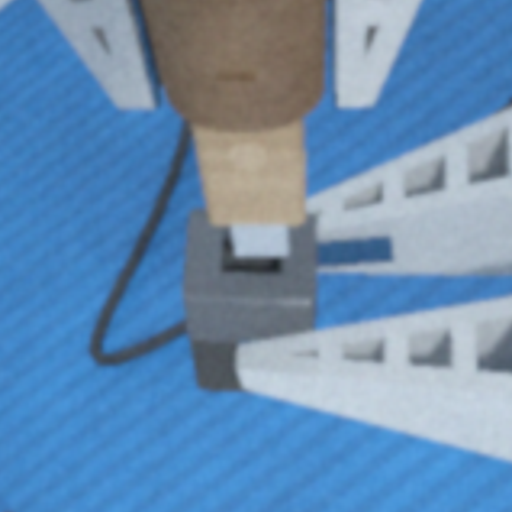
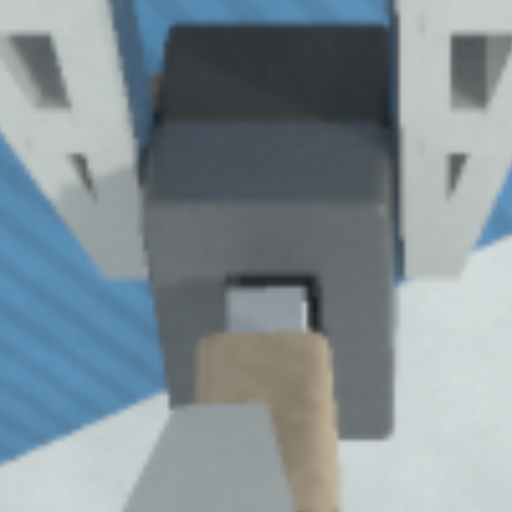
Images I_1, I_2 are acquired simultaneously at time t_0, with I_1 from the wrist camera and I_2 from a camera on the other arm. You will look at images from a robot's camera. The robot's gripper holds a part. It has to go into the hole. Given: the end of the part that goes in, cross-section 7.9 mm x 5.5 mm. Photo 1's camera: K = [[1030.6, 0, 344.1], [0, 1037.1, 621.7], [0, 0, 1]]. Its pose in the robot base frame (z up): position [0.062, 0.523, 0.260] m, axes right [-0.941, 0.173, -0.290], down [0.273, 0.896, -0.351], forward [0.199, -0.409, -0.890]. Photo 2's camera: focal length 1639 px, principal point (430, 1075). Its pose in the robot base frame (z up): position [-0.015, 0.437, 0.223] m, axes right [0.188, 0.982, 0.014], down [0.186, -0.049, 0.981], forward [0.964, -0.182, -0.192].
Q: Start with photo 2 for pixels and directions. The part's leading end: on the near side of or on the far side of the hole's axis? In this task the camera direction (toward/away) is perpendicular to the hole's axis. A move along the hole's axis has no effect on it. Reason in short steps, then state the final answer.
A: Photo 2: leading end at (272, 333), hole at (274, 333)
Photo 1: leading end at (262, 242), hole at (251, 253)
Let g be the gap along the axis, d the offset away from photo 2's camera, and s the offset to the right in photo 2
s ≈ -0.2 mm
In photo 2 it looks 0.0 mm out along the axis: 0.59 g + 0.81 d = 0.0
In photo 1 it looks 1.8 mm across the axis (right is positive): -0.97 d - 0.24 s = 1.8
Solving: g = 2.5 mm, d = -1.8 mm
=> near side
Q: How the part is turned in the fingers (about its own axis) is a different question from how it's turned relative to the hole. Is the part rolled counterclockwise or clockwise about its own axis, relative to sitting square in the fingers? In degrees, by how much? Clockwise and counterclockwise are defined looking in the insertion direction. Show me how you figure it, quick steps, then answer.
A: Across its leading end, its midline runs from (235, 334) to (309, 331)
Square in the fingers, that would run from (235, 334) to (309, 331)
So it's rolled about 0°
=> 0 degrees
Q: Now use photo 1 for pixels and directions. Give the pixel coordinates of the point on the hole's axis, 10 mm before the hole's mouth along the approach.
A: (247, 204)
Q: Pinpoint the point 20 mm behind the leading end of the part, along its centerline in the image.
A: (250, 138)
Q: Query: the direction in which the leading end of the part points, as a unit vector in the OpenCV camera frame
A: [0.00, 0.34, 0.94]
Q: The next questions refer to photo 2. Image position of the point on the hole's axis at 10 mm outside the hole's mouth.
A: (268, 421)
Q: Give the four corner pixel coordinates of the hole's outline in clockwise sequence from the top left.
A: (224, 278), (314, 278), (321, 384), (237, 384)
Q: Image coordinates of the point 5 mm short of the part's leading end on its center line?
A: (271, 379)
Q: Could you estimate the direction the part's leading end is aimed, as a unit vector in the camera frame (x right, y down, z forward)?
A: [-0.04, -0.88, 0.46]
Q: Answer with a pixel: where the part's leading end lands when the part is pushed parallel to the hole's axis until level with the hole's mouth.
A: (274, 310)
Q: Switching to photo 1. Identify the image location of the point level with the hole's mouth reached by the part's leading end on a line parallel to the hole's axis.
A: (263, 254)
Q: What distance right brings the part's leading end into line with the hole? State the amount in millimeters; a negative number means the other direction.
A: -1.8
